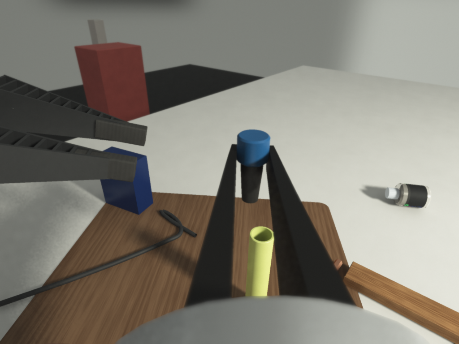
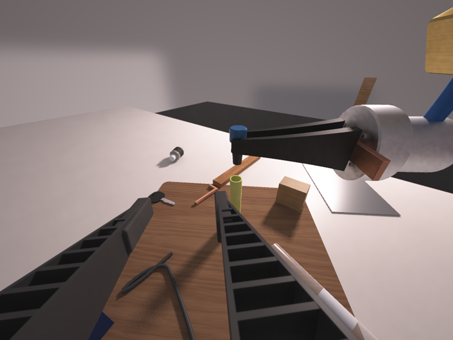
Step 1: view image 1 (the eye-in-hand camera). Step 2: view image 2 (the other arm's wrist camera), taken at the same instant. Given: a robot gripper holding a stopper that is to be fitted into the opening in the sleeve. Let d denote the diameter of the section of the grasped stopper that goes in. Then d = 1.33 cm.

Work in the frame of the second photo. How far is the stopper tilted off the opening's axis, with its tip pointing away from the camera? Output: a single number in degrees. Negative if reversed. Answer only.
0
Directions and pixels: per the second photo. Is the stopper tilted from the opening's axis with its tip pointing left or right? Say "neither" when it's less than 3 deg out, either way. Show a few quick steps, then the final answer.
Tip at (237, 163)
30 mm back along its center line: (237, 139)
If it were straight, that would be at (237, 139)
The difference has a component of 0.0 px left
At about 0.91 px/mm, that's 0.0 / 0.91 = 0.0 mm
Its tail end leans asin(0.0 / 30) = 0° that way
Final answer: neither
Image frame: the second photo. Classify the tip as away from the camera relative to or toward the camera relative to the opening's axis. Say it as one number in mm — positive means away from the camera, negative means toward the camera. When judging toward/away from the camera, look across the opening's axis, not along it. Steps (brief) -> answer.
The second photo: tip at (237, 163), opening at (236, 178)
The first photo: tip at (249, 198), opening at (261, 234)
Let g be the gap along the axis, d the offset away from the second photo's camera, and s the offset to the right in the second photo
s ≈ 0.9 mm
In the second photo it looks 18.6 mm out along the axis: 0.81 g + 0.58 d = 18.6
In the first photo it looks -9.6 mm across the axis (right is positive): 0.99 d + 0.11 s = -9.6
Solving: g = 30.0 mm, d = -9.8 mm
Final answer: -9.8
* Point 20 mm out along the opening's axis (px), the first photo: (264, 210)
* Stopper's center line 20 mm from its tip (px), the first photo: (251, 171)
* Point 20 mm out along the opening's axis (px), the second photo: (236, 165)
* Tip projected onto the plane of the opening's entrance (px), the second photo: (236, 183)
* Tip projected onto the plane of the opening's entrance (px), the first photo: (247, 234)
